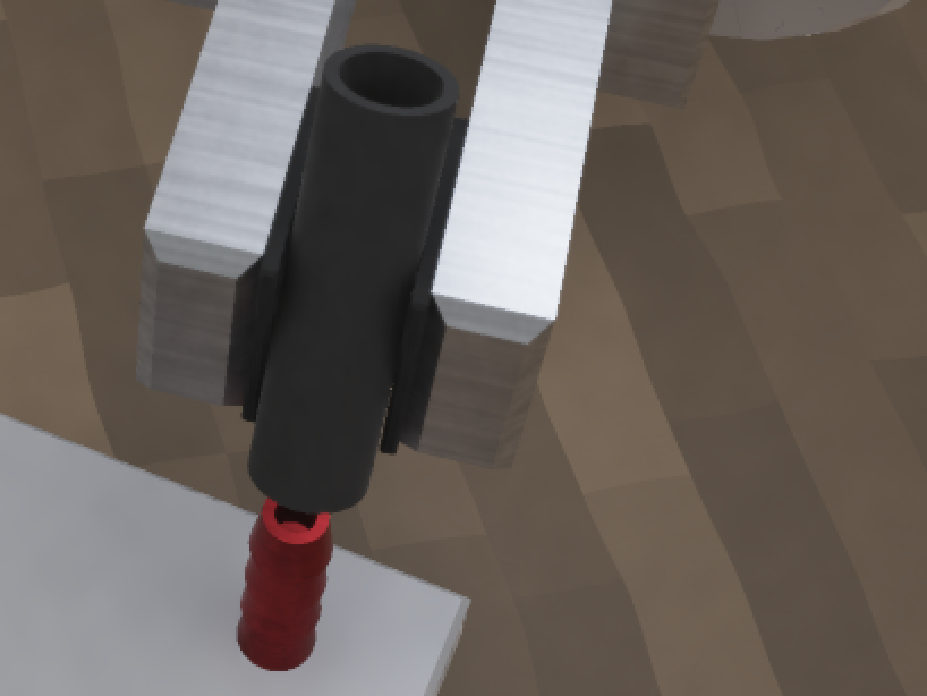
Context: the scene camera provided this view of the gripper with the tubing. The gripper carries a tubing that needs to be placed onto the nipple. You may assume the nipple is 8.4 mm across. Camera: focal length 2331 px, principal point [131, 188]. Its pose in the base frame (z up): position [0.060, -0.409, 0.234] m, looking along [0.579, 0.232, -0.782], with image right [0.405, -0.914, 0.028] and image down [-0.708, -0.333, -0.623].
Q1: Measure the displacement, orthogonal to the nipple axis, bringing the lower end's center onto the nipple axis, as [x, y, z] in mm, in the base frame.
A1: [3.3, 1.3, 0.0]
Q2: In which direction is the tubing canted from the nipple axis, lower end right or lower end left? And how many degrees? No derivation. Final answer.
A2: Left, 2 degrees
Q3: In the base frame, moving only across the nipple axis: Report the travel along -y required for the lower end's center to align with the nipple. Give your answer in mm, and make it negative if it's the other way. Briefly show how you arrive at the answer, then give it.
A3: Move right ≈ -0.5 mm, along [0.23, -0.97, 0.00]
Move farther from the camera ≈ 3.5 mm, along [0.97, 0.23, 0.00]
y: -0.5 × -0.97 + 3.5 × 0.23 = 1.3 mm
=> -1.3
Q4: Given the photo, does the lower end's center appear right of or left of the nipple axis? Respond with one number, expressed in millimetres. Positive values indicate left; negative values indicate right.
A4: -0.5
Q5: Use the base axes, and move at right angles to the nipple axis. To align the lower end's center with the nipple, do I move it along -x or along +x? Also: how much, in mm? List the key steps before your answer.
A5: Move right ≈ -0.5 mm, along [0.23, -0.97, 0.00]
Move farther from the camera ≈ 3.5 mm, along [0.97, 0.23, 0.00]
x: -0.5 × 0.23 + 3.5 × 0.97 = 3.3 mm
=> +x, 3.3 mm
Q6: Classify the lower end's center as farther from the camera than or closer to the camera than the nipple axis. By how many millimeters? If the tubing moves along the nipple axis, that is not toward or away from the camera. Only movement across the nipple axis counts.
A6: Closer, 3.5 mm
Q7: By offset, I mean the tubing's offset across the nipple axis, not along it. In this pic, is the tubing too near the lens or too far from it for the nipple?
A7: Too near
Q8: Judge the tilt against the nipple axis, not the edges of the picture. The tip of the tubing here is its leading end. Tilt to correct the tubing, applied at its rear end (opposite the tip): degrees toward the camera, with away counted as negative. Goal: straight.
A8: 19°
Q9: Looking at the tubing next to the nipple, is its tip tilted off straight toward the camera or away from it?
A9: Its tip is tilted off toward the camera.
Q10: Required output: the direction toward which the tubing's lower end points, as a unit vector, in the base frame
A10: [-0.32, -0.04, -0.95]
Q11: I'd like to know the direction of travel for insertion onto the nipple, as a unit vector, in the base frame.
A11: [0.00, 0.00, -1.00]
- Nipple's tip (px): [295, 514]
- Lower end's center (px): [307, 475]
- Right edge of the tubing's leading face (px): [368, 487]
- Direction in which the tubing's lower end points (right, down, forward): [-0.12, 0.83, 0.54]
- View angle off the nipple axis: 31 degrees
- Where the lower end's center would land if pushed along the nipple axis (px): [295, 546]
